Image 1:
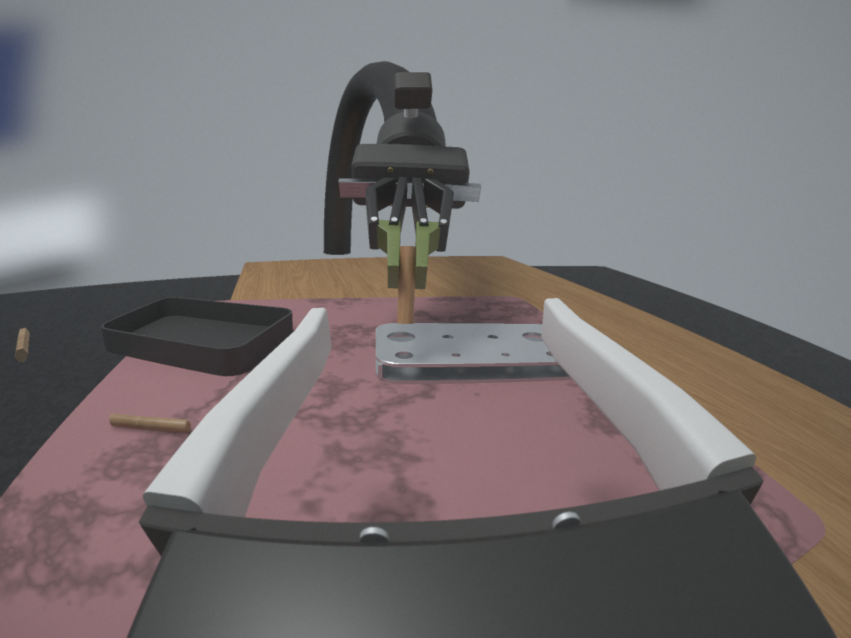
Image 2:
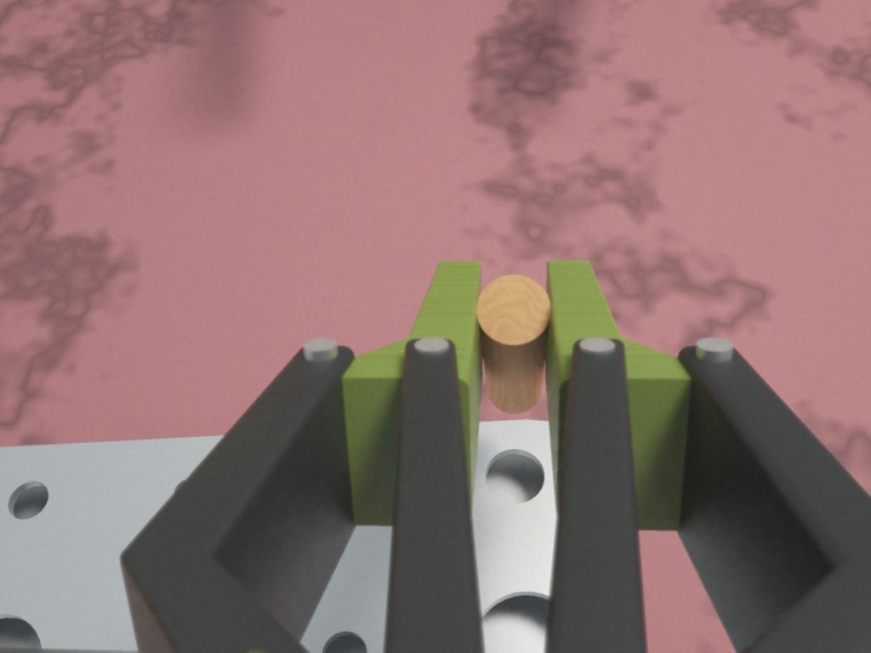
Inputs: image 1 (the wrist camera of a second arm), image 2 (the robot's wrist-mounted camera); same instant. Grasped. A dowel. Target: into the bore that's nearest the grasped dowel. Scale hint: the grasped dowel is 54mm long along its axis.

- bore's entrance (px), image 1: [404, 355]
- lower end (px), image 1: [405, 323]
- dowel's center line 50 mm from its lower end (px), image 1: [407, 253]
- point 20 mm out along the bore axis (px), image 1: [404, 329]
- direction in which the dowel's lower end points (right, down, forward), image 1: [-0.03, 1.00, 0.03]
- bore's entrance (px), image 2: [515, 475]
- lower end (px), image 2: [514, 387]
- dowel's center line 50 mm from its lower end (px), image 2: [513, 317]
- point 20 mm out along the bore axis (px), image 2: [515, 438]
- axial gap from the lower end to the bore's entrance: 27.7 mm
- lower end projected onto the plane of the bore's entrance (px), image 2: [514, 443]
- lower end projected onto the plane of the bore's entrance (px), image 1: [404, 359]

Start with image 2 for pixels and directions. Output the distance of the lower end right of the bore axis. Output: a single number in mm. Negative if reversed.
-0.2

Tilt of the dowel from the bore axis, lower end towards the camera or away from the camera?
away

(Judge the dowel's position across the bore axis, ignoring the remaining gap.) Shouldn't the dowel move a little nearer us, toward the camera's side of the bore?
Yes

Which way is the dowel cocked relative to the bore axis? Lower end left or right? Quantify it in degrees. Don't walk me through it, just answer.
0°

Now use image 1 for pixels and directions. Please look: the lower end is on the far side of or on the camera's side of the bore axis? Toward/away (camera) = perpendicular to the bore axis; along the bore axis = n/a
camera's side

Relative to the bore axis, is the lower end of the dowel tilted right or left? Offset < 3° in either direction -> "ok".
ok
